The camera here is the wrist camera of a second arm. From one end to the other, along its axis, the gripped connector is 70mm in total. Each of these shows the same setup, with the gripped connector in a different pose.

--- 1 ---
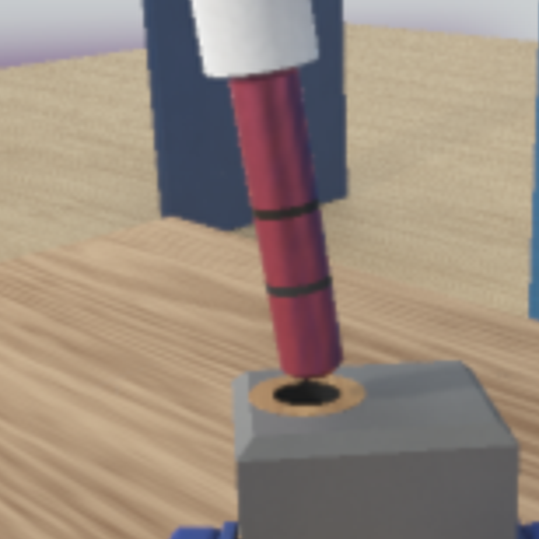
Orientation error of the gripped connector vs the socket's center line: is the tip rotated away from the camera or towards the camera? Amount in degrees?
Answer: Away, 3°

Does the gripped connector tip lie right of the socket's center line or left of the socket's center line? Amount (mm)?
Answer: Right, 0.7 mm
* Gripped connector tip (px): (313, 371)
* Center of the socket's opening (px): (307, 394)
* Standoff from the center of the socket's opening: 2.9 mm

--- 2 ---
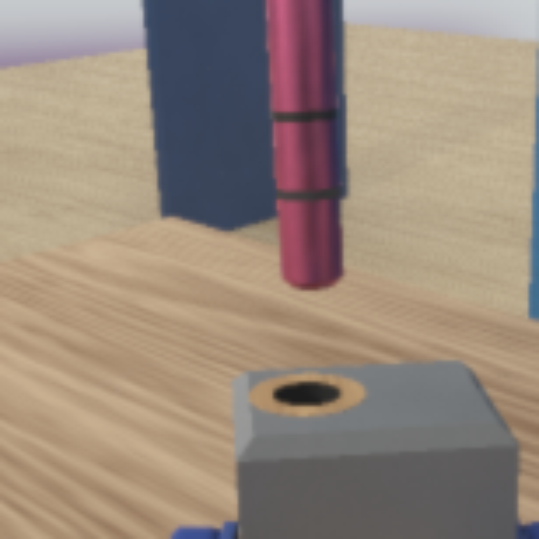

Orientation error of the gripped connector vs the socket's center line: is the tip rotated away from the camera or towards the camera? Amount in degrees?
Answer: Towards, 3°

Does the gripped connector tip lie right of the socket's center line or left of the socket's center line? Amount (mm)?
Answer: Right, 0.9 mm
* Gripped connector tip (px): (313, 285)
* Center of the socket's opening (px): (307, 394)
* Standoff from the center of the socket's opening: 10.2 mm

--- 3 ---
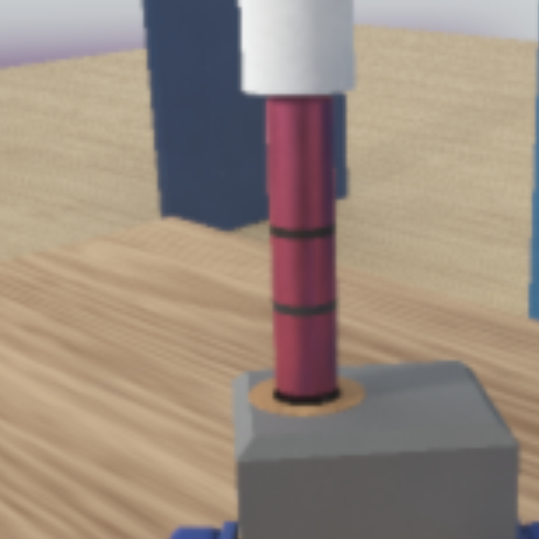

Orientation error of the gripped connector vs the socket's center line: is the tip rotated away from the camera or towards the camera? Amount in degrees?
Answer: 0°

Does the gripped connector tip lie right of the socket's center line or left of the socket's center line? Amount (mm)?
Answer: 0.0 mm
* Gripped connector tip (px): (307, 392)
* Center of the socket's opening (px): (307, 394)
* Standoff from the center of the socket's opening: 0.1 mm

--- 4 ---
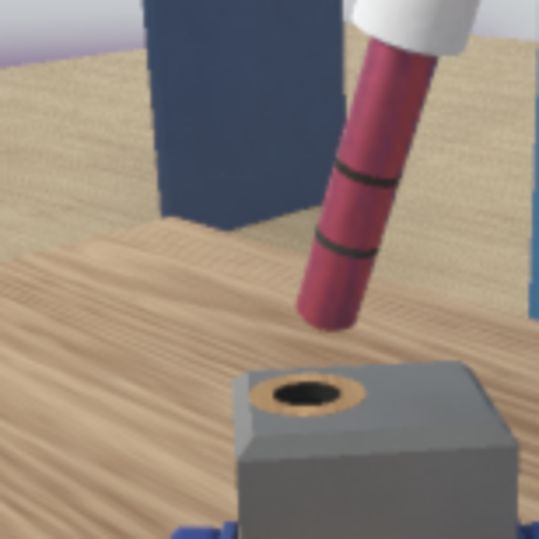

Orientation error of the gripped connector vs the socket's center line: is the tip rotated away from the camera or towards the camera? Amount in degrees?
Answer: Away, 14°

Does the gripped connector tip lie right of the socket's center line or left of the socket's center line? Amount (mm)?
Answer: Right, 1.9 mm
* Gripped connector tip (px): (324, 319)
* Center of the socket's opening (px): (307, 394)
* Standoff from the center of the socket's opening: 7.2 mm

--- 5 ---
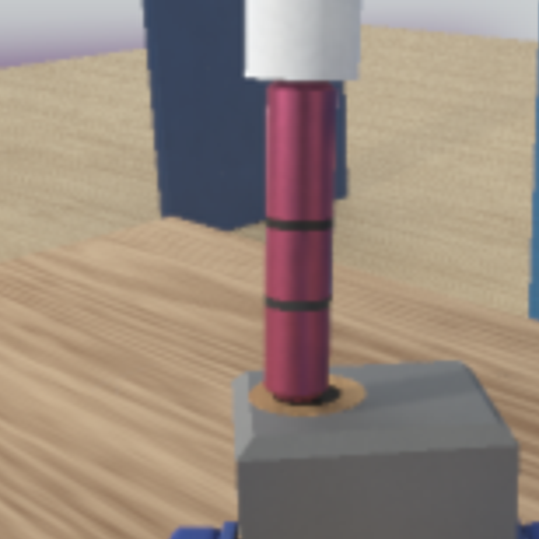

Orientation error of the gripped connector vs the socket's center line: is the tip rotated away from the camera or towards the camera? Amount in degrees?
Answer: Towards, 3°

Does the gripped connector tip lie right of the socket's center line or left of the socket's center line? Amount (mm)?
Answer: Left, 1.1 mm
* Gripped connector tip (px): (296, 394)
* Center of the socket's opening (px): (307, 394)
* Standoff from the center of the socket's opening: 1.4 mm

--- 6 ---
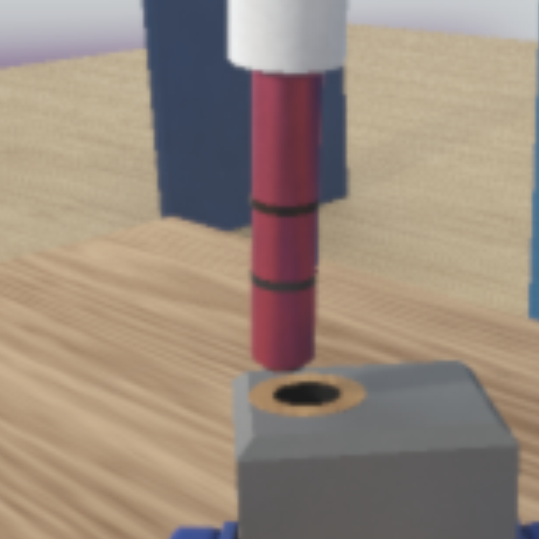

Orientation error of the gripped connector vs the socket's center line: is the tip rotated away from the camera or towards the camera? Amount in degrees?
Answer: Away, 8°

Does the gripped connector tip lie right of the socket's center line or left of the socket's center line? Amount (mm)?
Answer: Left, 2.3 mm
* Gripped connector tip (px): (282, 362)
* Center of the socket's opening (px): (307, 394)
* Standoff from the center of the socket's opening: 3.4 mm
